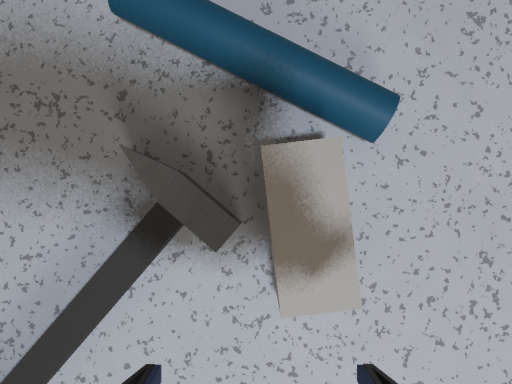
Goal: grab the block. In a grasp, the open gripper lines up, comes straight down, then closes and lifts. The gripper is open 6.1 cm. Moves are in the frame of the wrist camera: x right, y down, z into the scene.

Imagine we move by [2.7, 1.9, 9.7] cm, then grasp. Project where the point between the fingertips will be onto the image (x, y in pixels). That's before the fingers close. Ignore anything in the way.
[303, 319]

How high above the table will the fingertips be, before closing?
2.0 cm

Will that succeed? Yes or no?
No

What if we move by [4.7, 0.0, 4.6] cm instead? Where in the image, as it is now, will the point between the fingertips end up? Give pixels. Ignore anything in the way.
[363, 319]

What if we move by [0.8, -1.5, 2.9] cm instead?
[279, 296]
